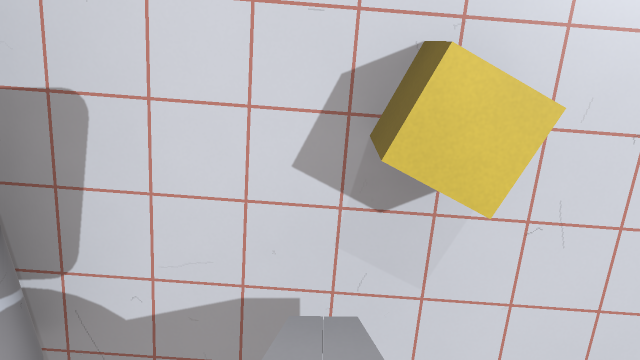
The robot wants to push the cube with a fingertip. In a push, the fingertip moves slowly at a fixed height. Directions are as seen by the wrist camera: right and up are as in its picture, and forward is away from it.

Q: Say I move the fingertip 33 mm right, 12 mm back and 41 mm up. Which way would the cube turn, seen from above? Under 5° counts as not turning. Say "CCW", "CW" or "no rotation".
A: CCW
